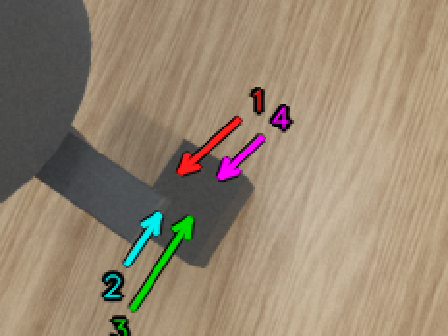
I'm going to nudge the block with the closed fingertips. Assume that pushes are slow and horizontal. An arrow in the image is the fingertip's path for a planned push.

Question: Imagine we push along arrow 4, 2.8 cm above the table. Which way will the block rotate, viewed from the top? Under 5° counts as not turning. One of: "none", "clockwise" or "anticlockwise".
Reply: none
